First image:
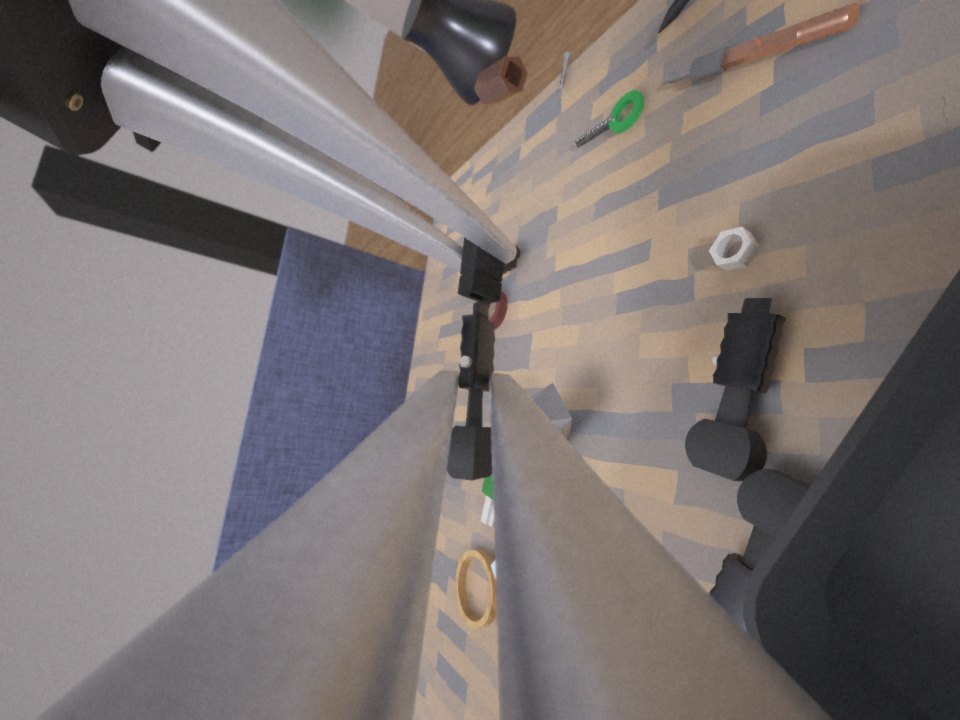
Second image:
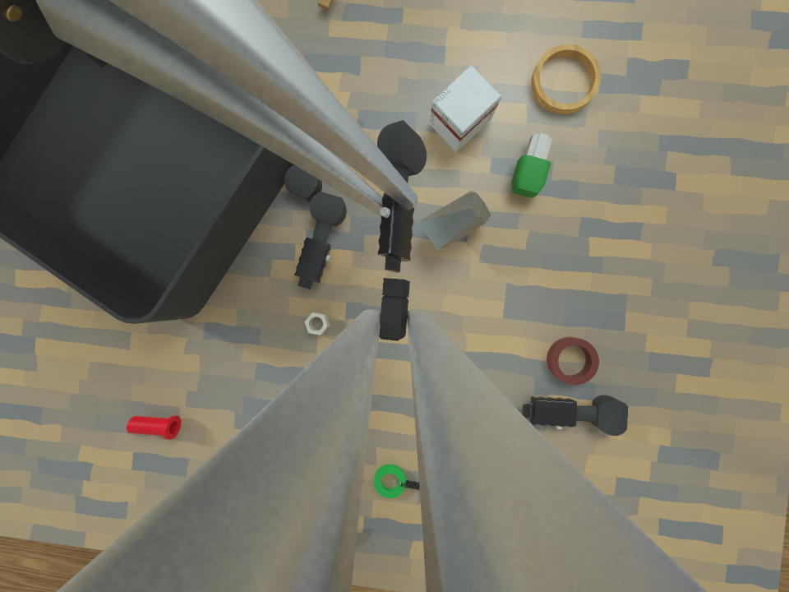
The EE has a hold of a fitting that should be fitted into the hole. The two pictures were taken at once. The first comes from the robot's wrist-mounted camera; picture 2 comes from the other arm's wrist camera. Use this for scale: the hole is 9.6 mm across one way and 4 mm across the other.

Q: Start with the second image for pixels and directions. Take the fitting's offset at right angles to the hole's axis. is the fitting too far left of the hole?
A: yes

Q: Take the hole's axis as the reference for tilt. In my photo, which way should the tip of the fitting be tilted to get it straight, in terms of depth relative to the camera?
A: Away from the camera

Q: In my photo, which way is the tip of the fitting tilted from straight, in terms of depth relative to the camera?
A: Toward the camera
